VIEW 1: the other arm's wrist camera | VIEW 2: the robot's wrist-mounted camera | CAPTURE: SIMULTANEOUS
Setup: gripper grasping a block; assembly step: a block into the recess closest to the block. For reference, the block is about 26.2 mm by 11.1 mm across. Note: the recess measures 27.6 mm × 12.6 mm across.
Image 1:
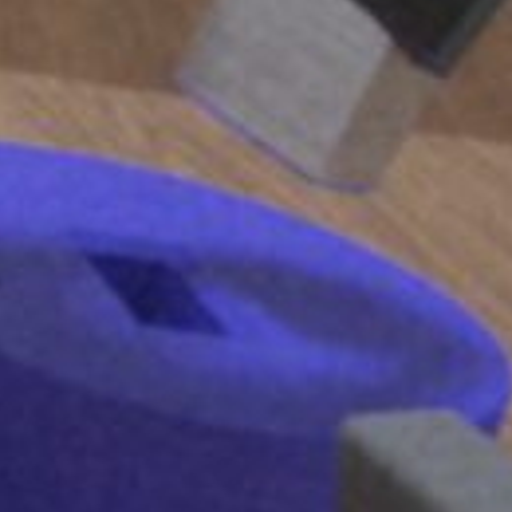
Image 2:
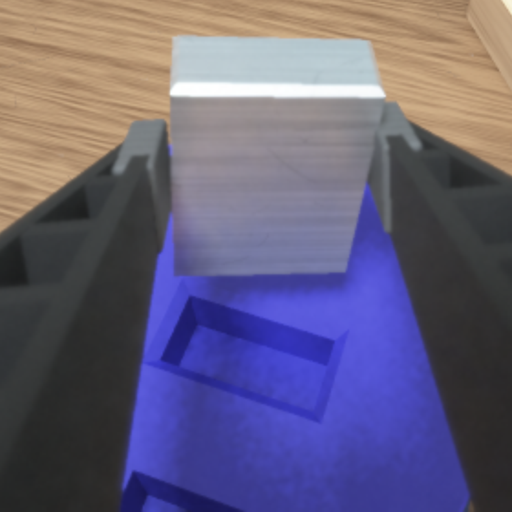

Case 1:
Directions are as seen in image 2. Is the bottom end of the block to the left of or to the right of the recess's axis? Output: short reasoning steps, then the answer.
Bottom at [258, 247], recess at [247, 345]
Gap along the axis ≈ 19.9 mm
Pushed straight in, it lands at [264, 305]
Its miss has a component of 21.2 px to the right
Scale that way ≈ 5.79 px/mm
Offset = 21.2 / 5.79 = 3.7 mm
Answer: Right

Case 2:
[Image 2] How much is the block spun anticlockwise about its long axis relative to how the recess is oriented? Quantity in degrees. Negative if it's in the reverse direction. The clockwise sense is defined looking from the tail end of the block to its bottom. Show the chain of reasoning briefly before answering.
Across its bottom, its midline runs from [180, 249] to [334, 246]
Matched to the recess, that would run from [187, 224] to [332, 272]
So it's rolled about 23° anticlockwise
Answer: 23

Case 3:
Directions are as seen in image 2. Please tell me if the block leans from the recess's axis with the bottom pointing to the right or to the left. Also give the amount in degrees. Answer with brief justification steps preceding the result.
Bottom at [258, 247]
30 mm back along its center line: [272, 108]
If it were straight, that would be at [246, 129]
The difference has a component of 28.7 px to the right
At about 7.68 px/mm, that's 28.7 / 7.68 = 3.7 mm
Its tail end leans asin(3.7 / 30) = 7° that way, so its bottom points to the left
Answer: 7° left

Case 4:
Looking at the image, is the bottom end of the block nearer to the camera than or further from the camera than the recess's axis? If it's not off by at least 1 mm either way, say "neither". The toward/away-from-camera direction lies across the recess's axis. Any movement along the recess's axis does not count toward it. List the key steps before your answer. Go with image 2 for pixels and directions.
Image 2: bottom at [258, 247], recess at [247, 345]
Image 1: bottom at [269, 139], recess at [161, 282]
Let g be the gap along the axis, d the offset away from image 2's camera, and s the offset to the right in image 2
s ≈ 3.7 mm
In image 2 it looks 14.0 mm out along the axis: 0.4 g + 0.92 d - 0.03 s = 14.0
In image 1 it looks 19.9 mm out along the axis: 0.95 g + 0.24 d - 0.19 s = 19.9
Solving: g = 20.0 mm, d = 6.6 mm
Answer: Further

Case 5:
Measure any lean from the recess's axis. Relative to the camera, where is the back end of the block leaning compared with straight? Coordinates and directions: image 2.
Away from the camera

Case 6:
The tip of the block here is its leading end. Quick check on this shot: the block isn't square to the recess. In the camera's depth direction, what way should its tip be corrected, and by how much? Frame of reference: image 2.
Away from the camera, 6°
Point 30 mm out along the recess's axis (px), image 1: [233, 50]
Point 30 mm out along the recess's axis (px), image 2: [234, 257]
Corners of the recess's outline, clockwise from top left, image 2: [188, 289], [335, 335], [313, 407], [157, 355]
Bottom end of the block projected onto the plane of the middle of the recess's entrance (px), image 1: [220, 291]

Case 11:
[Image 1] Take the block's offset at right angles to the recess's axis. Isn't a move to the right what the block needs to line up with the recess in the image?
No

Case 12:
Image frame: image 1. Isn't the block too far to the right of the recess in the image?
Yes
